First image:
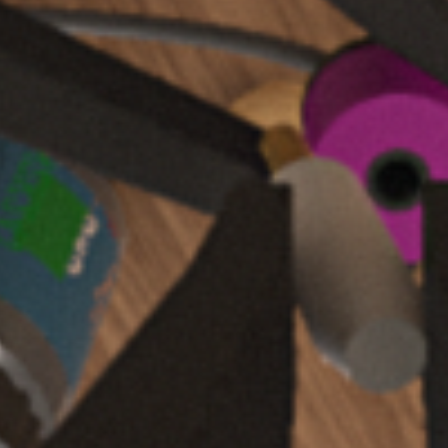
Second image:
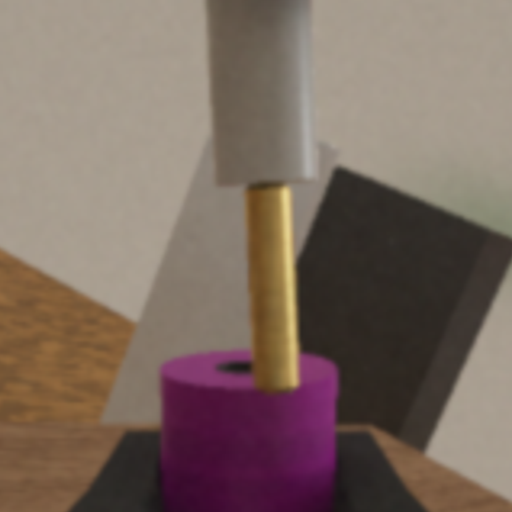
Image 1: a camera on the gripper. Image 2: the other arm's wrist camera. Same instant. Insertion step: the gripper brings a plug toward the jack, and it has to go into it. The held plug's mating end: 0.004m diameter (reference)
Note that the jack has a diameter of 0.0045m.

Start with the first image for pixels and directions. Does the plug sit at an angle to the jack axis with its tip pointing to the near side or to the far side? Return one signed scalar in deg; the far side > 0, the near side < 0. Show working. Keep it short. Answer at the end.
Tip at [282, 141]
30 mm back along its center line: [339, 260]
If it were straight, that would be at [292, 254]
The difference has a component of 15.2 px to the far side
At about 11.84 px/mm, that's 15.2 / 11.84 = 1.3 mm
Its back end leans asin(1.3 / 30) = 2° that way, so its tip points to the near side
Answer: -2
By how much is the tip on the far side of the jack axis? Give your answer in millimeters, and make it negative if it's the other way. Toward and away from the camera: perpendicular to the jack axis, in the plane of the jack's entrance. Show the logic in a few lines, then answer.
The first image: tip at [282, 141], jack at [398, 180]
The second image: tip at [276, 392], jack at [247, 367]
Let g be the gap along the axis, d the offset away from the first image's camera, and s the offset to the right in the first image
s ≈ -10.1 mm
In the first image it looks -6.5 mm out along the axis: 0.33 g + 0.94 d + 0.08 s = -6.5
In the second image it looks -2.1 mm out along the axis: 0.98 g + 0.15 d + 0.16 s = -2.1
Solving: g = 0.5 mm, d = -6.2 mm
Answer: -6.2
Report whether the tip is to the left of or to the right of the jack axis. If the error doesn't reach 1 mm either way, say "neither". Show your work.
Tip at [282, 141], jack at [398, 180]
Gap along the axis ≈ 0.3 mm
Pushed straight in, it lands at [282, 140]
Its miss has a component of 106.6 px left
Scale that way ≈ 10.54 px/mm
Offset = 106.6 / 10.54 = 10.1 mm
Answer: Left
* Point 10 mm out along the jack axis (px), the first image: [407, 215]
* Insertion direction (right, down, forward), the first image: [-0.09, -0.36, 0.93]
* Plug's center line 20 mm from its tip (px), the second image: [265, 158]
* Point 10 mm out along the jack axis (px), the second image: [247, 263]
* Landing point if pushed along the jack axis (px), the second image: [276, 395]
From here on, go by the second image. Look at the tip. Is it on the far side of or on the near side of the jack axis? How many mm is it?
11.5 mm to the near side
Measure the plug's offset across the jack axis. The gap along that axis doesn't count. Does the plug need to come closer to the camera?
No.
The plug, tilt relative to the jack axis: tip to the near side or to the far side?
Near side
